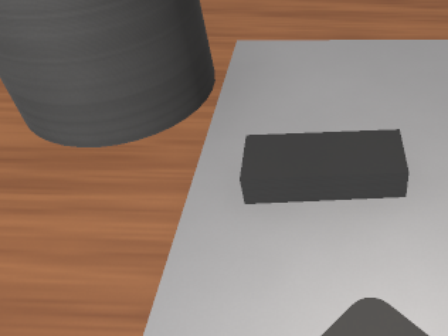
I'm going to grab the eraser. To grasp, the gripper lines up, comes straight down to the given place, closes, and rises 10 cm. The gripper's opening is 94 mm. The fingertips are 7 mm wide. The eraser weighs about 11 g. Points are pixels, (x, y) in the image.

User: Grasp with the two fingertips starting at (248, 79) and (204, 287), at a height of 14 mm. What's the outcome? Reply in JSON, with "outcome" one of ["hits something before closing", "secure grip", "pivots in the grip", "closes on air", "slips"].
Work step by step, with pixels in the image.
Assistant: Way in: clear.
Between the pads: nothing. They close 2 mm short of it.
Answer: {"outcome": "closes on air"}
